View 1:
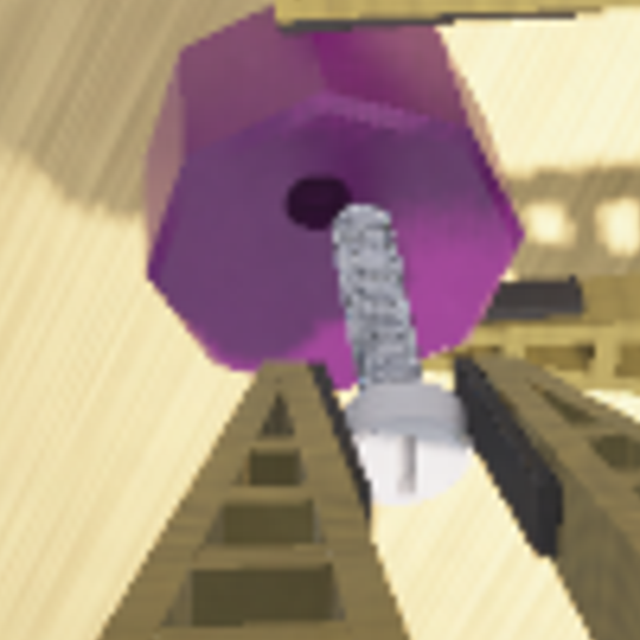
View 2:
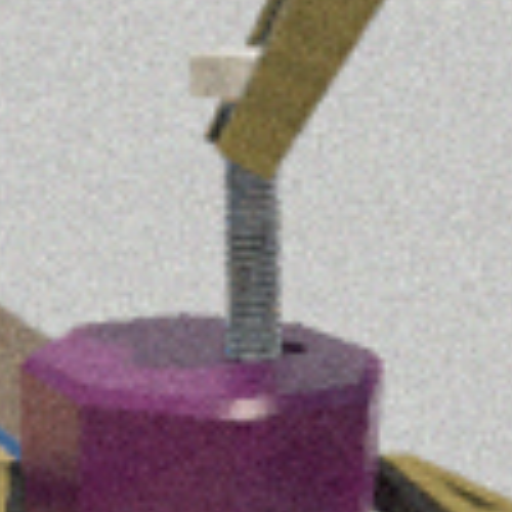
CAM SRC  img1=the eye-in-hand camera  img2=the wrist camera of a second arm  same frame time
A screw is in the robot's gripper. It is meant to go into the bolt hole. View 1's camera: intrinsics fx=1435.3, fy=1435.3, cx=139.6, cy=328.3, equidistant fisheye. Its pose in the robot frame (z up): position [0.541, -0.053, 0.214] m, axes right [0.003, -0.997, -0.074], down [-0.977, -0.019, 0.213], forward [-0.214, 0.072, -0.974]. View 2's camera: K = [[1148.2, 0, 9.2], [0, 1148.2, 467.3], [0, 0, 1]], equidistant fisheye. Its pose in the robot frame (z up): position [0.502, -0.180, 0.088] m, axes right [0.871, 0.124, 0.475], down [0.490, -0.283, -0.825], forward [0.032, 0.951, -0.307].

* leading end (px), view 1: [361, 226]
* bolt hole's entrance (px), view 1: [318, 202]
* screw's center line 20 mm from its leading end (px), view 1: [389, 372]
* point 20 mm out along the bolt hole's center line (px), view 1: [339, 341]
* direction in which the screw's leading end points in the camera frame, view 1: [-0.01, -0.69, 0.72]
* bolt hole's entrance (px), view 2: [276, 346]
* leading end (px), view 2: [253, 354]
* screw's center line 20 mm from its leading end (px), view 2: [250, 159]
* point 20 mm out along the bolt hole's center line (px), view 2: [281, 158]
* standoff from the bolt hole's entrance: 0 mm
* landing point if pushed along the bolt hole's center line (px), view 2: [253, 356]
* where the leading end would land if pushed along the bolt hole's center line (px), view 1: [360, 224]
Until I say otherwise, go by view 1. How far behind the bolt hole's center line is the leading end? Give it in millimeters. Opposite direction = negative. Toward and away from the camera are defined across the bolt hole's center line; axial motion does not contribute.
4
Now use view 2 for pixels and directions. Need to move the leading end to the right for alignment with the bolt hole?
yes
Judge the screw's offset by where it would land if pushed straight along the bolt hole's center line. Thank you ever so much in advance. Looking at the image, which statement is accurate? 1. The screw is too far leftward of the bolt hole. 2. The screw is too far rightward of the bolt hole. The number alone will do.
1
